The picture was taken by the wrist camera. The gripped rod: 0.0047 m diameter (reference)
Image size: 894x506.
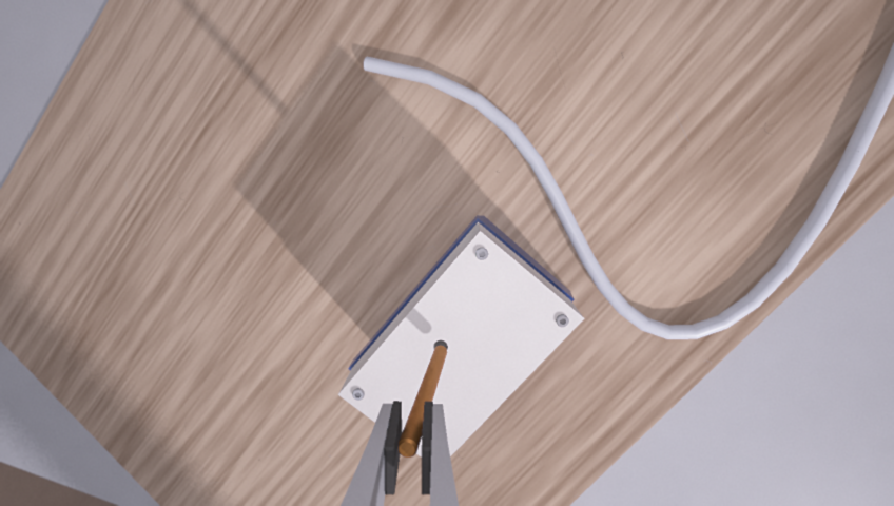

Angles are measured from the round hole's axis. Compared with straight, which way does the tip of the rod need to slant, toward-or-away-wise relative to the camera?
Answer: Toward the camera
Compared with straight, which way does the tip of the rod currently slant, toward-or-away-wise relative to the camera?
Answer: Away from the camera
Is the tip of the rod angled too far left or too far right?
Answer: Too far right
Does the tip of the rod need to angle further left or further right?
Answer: Further left
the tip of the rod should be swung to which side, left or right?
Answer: left
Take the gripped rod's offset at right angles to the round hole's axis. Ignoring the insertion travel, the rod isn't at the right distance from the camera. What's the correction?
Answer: Move it farther from the camera.
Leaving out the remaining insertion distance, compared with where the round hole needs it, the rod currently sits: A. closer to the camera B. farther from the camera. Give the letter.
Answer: A
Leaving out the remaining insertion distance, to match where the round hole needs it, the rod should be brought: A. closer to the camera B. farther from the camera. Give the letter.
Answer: B
